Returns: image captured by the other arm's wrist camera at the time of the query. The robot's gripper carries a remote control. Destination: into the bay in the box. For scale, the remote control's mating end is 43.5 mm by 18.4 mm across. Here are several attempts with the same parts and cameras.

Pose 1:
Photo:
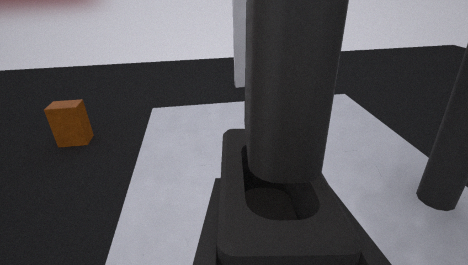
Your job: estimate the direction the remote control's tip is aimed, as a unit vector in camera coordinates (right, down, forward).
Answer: [0.00, 0.90, 0.43]

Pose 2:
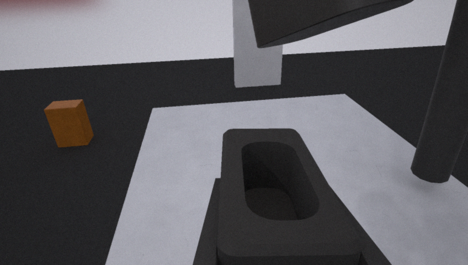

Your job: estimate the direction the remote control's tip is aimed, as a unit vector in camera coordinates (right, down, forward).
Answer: [0.21, 0.96, 0.18]

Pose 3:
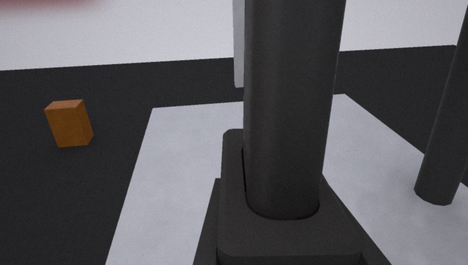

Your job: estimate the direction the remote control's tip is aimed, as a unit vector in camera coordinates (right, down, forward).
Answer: [0.00, 0.92, 0.39]

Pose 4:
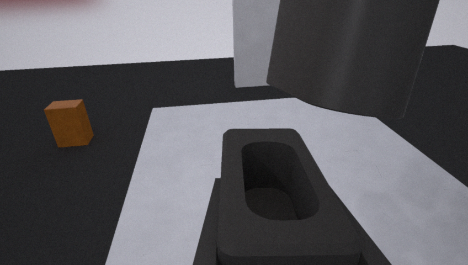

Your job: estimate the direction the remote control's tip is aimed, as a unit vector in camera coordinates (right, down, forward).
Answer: [-0.14, 0.95, 0.26]

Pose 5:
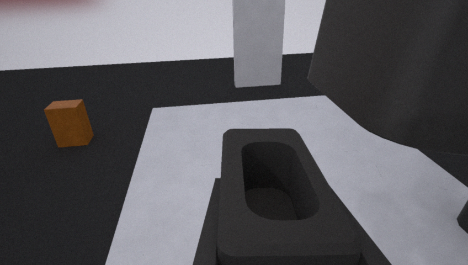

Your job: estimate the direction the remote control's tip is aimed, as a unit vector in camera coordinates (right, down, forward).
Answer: [-0.13, 0.91, 0.39]

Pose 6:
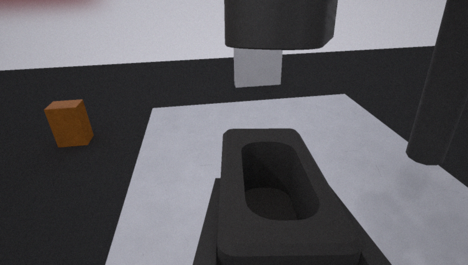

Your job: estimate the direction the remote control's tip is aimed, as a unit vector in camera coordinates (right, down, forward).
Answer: [0.00, 0.93, 0.37]

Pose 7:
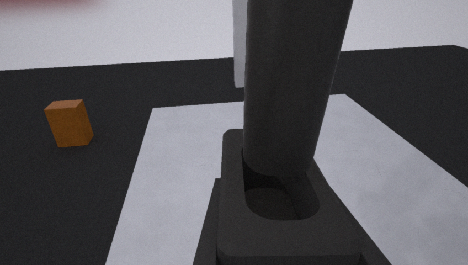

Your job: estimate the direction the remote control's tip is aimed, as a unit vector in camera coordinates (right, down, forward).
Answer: [-0.01, 0.79, 0.62]

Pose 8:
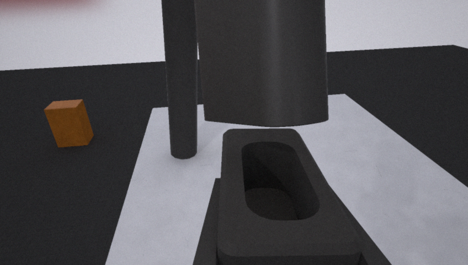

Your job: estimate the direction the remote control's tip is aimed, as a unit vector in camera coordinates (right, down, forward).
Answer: [0.07, 0.99, 0.13]
